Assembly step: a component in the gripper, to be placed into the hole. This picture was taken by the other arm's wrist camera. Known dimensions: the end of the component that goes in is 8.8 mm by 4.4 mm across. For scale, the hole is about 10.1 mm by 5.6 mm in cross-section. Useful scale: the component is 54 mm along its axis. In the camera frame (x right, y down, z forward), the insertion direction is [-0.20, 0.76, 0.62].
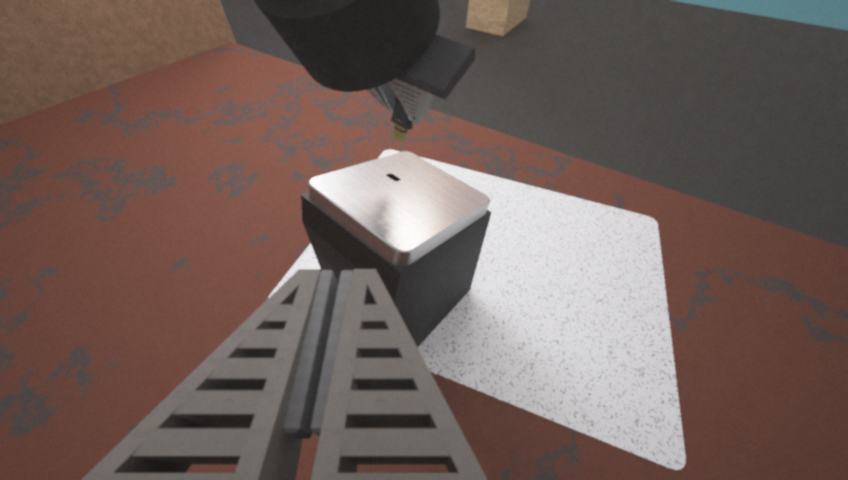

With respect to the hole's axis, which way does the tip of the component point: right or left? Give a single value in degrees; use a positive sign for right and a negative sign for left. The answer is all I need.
2
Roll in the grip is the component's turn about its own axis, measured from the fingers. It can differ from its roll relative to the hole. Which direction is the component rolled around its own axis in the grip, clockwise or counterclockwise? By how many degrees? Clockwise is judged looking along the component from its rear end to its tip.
Unclear from this view: somewhere between 22 deg clockwise and 10 deg counterclockwise. A closer look or another angle would help.
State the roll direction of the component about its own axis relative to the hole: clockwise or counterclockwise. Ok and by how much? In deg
Unclear from this view: somewhere between 23 deg clockwise and 10 deg counterclockwise. I'd look again from closer, or from another side.
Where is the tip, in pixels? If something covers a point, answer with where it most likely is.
(399, 139)
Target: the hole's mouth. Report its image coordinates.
(393, 177)
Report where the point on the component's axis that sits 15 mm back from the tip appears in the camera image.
(402, 114)
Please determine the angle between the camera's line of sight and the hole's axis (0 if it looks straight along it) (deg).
61 deg
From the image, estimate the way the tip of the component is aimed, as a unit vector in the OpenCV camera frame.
[-0.17, 0.76, 0.62]
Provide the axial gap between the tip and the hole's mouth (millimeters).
27 mm
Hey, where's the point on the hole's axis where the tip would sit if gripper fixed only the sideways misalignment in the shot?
(399, 138)
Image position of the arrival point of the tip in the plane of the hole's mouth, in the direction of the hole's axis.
(393, 177)
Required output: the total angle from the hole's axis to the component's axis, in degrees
2 deg
